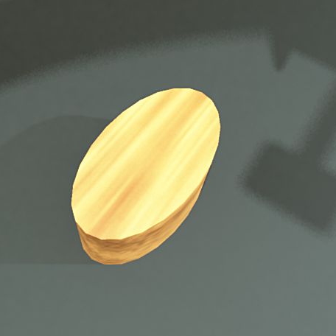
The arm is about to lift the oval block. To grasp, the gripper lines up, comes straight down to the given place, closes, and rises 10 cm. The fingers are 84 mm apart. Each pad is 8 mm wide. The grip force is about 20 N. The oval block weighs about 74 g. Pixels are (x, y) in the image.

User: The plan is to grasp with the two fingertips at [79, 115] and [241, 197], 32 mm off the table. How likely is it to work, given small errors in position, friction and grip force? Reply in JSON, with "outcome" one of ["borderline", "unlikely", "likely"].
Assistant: {"outcome": "borderline"}
